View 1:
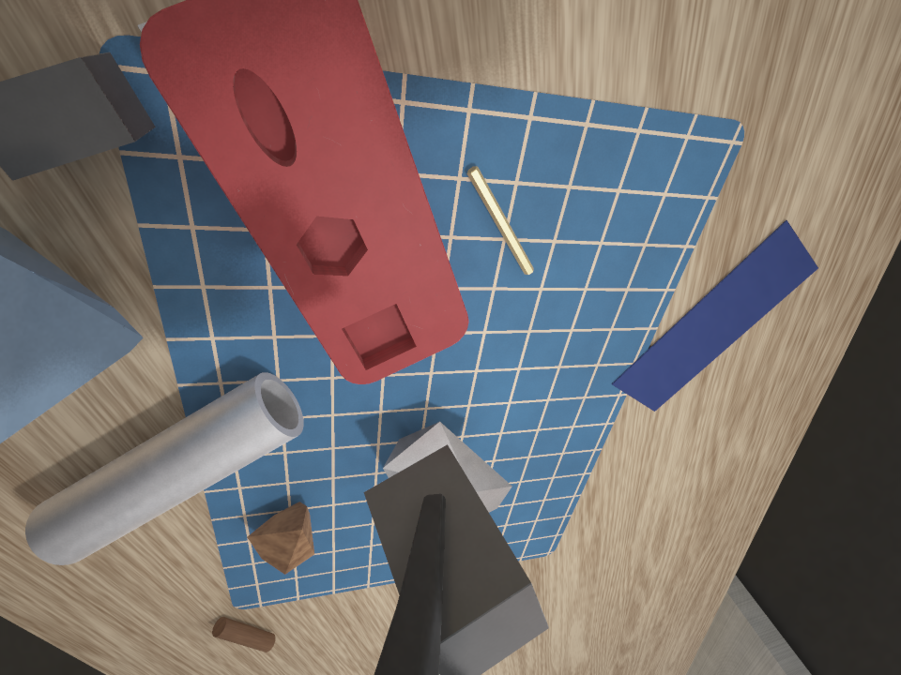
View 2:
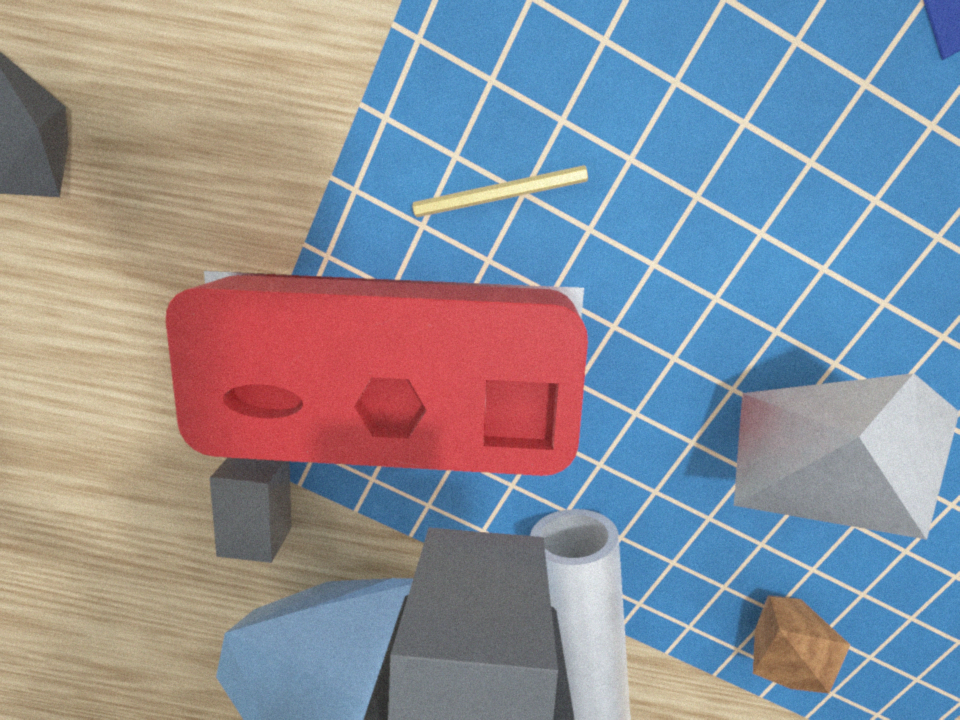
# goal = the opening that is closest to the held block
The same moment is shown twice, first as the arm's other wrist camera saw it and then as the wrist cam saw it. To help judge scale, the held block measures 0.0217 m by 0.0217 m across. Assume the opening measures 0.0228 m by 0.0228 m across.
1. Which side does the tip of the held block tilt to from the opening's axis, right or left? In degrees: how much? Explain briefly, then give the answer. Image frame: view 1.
Tip at (420, 492)
30 mm back along its center line: (476, 608)
If it were straight, that would be at (462, 617)
The difference has a component of 15.5 px right
At about 5.28 px/mm, that's 15.5 / 5.28 = 2.9 mm
Its back end leans asin(2.9 / 30) = 6° that way, so its tip points left
Answer: 6° left

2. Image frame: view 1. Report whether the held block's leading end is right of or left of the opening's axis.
left

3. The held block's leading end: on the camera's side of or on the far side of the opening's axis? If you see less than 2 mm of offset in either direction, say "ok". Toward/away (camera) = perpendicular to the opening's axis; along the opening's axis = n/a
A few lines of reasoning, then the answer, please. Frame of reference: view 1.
View 1: tip at (420, 492), opening at (380, 338)
View 2: tip at (482, 584), opening at (520, 415)
Let g be the gap along the axis, d the offset away from view 1's camera, and s the offset to the right in view 1
s ≈ -4.3 mm
In view 1 it looks 38.9 mm out along the axis: 0.56 g + 0.83 d + 0.02 s = 38.9
In view 2 it looks -8.1 mm across the axis (right is positive): 0.98 d + 0.2 s = -8.1
Solving: g = 80.6 mm, d = -7.4 mm
Answer: camera's side

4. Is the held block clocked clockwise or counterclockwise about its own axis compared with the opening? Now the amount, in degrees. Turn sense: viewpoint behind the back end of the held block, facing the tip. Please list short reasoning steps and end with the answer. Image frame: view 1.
Across its tip, its midline runs from (381, 516) to (459, 470)
Matched to the opening, that would run from (381, 516) to (459, 469)
So it's rolled about 1° clockwise
Answer: 1° clockwise
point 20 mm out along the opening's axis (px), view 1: (391, 367)
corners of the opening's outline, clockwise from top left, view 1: (341, 328), (396, 303), (416, 346), (365, 370)
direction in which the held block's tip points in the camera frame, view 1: [-0.41, -0.48, 0.78]
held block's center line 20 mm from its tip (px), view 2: (476, 653)
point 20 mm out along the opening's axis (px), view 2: (520, 441)
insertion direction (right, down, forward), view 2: [0.06, -0.28, 0.96]
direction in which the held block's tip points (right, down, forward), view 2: [0.05, -0.18, 0.98]
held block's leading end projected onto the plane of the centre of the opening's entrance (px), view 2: (495, 424)
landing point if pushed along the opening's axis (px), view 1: (364, 326)
